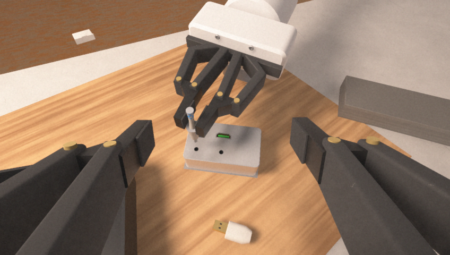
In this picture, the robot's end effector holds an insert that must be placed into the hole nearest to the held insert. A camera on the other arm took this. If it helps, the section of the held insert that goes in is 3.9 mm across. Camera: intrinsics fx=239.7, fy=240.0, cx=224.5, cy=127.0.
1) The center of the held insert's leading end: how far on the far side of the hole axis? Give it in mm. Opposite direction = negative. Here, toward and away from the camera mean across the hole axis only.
1.8
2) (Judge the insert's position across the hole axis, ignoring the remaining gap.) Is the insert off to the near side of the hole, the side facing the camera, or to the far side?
far
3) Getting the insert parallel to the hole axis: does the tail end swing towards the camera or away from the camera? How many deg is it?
0.2° away
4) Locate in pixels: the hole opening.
[196, 149]
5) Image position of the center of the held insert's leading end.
[195, 140]
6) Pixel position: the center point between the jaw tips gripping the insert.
[189, 127]
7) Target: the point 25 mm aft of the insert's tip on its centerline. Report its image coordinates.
[193, 127]
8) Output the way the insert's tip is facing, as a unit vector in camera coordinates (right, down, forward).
[-0.02, 0.50, 0.87]
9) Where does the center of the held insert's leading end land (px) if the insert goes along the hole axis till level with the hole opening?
[196, 147]
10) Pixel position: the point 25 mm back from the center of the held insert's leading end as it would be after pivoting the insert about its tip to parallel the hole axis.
[193, 127]
